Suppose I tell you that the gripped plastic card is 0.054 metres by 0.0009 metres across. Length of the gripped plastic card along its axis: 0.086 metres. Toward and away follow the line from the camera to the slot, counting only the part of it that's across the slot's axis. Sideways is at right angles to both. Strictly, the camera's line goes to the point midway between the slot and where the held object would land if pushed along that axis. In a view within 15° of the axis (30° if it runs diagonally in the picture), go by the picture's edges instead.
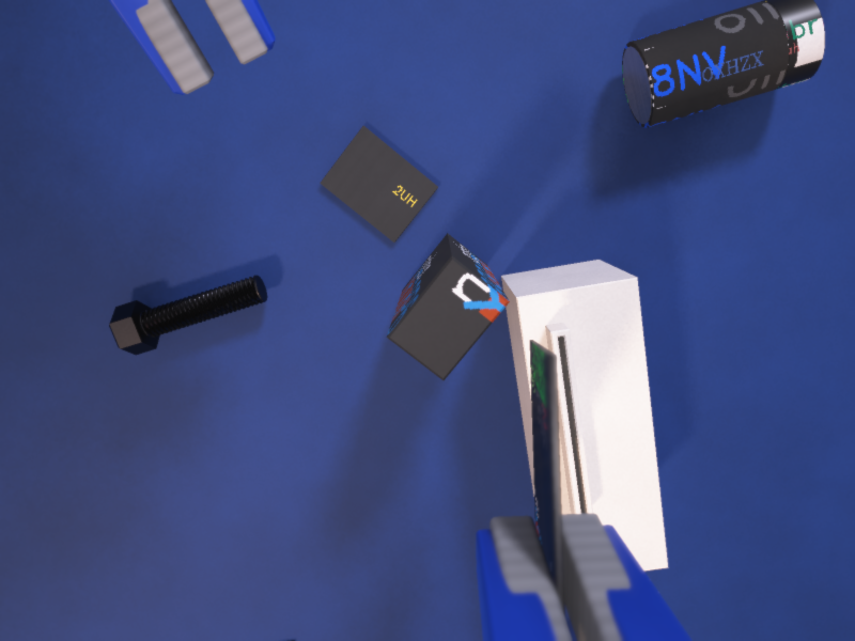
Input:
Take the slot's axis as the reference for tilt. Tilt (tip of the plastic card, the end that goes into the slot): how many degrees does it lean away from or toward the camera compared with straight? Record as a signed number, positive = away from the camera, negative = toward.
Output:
14°

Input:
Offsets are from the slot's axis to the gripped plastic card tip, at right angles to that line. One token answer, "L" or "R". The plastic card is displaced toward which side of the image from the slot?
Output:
L

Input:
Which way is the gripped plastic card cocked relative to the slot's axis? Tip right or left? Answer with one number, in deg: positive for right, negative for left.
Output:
1

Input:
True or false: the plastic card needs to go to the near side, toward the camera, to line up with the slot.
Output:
False

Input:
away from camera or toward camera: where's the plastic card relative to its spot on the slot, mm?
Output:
toward camera, 9 mm

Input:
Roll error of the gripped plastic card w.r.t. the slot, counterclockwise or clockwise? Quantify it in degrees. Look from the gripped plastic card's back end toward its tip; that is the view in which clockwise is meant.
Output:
7° clockwise

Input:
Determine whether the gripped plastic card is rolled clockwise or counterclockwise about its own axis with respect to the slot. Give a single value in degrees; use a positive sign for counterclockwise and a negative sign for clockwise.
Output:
-7

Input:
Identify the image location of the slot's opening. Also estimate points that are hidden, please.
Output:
(573, 431)

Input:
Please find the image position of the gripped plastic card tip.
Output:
(534, 448)

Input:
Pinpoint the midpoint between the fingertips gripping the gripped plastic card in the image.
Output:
(543, 544)

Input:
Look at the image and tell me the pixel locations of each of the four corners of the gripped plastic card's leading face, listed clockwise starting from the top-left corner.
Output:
(529, 345), (533, 345), (539, 553), (536, 552)

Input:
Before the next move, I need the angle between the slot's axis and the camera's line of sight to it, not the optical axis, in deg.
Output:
24

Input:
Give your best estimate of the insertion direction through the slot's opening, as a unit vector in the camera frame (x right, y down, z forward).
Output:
[0.02, -0.20, 0.98]

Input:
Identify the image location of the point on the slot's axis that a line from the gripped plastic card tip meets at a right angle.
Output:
(589, 461)

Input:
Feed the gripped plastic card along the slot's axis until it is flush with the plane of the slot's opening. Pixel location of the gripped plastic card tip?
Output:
(524, 420)

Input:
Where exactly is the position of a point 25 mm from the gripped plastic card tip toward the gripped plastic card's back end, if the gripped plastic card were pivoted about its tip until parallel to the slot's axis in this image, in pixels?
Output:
(552, 496)
